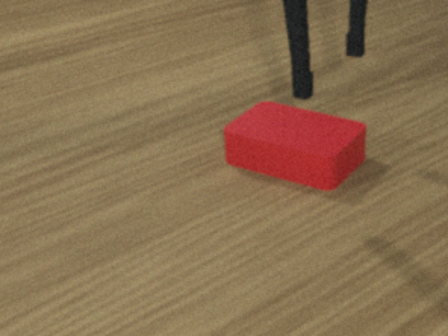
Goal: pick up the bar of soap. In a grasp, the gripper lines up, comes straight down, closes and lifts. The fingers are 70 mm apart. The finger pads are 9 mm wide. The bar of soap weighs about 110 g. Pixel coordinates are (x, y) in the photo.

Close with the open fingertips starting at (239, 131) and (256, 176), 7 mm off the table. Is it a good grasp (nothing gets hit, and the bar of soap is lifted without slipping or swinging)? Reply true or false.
false
